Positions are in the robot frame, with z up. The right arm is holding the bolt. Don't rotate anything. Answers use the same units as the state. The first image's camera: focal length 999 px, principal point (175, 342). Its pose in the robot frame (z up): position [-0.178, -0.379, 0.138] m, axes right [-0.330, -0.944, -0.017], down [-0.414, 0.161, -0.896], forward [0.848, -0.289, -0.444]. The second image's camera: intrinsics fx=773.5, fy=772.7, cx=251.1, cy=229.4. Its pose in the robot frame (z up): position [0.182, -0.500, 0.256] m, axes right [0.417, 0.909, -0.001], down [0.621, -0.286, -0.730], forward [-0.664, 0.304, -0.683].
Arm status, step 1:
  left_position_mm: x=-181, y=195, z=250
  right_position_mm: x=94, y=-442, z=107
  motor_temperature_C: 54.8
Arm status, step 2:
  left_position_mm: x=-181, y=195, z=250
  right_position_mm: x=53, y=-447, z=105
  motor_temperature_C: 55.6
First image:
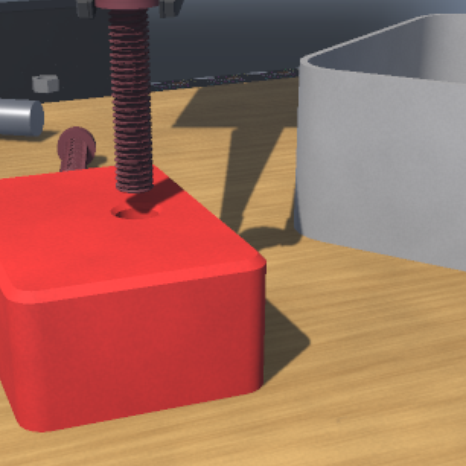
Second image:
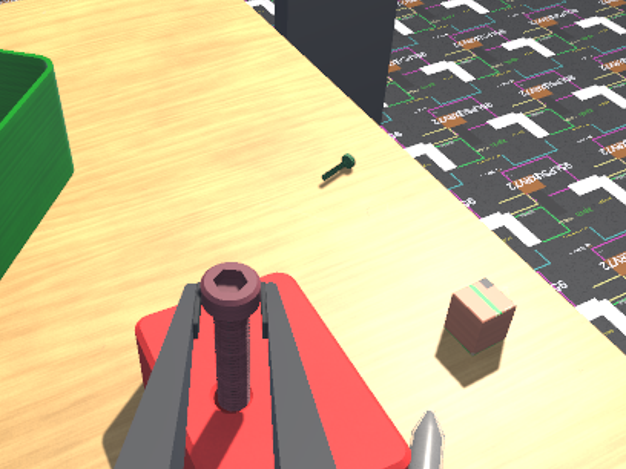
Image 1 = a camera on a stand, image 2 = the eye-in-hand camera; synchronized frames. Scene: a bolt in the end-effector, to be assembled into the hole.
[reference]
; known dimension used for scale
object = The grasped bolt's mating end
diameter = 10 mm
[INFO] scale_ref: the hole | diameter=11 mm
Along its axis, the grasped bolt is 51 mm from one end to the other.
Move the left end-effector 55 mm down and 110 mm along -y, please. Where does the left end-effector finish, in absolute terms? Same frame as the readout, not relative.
x=-181, y=85, z=195
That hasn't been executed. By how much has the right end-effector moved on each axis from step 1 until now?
x=-41, y=-5, z=-2
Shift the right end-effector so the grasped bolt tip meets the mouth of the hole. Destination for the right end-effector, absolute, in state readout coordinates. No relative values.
x=49, y=-446, z=100
